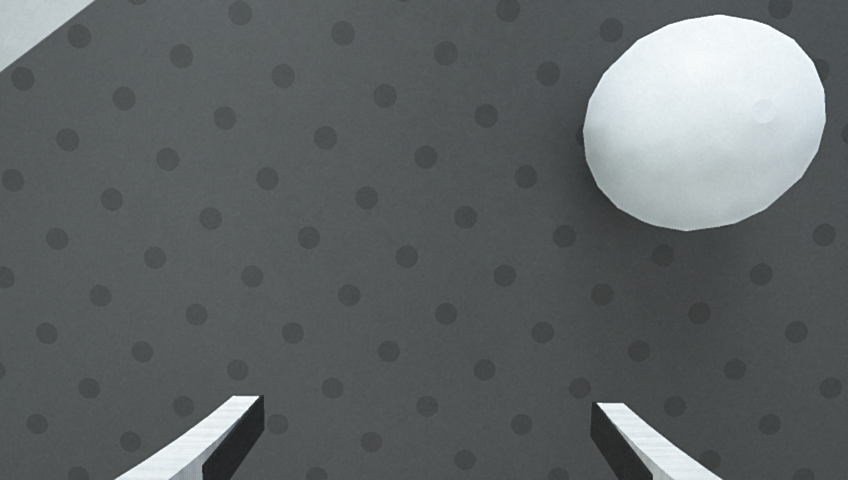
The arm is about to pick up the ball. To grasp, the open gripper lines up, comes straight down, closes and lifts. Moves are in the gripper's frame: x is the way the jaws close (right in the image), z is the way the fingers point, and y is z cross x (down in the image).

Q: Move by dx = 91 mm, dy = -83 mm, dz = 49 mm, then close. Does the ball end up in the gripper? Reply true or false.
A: true

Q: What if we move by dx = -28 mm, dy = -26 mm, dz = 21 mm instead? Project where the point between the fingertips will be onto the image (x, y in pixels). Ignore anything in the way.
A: (334, 297)

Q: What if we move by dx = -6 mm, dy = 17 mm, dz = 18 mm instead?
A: (405, 440)

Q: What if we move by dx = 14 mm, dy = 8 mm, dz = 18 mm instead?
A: (474, 412)
